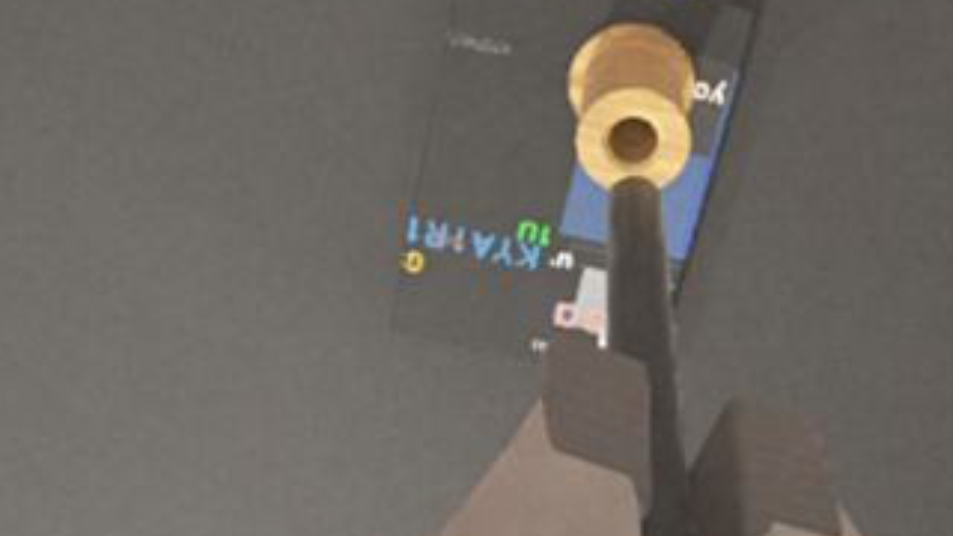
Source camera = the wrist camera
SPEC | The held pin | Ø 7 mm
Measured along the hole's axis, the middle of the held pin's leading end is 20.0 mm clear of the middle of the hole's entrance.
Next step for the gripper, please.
It's lined up and straight, so guide it straight in.
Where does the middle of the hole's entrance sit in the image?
(633, 142)
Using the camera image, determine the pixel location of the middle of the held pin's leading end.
(634, 201)
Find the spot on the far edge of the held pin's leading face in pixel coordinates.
(634, 226)
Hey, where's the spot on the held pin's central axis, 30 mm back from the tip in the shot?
(639, 322)
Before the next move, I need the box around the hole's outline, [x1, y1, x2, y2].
[607, 118, 659, 166]
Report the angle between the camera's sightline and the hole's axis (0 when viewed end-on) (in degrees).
22°
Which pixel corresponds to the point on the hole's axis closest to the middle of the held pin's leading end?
(634, 201)
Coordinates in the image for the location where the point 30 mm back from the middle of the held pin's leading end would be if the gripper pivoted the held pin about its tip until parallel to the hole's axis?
(636, 321)
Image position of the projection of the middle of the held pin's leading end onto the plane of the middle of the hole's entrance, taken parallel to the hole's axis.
(632, 141)
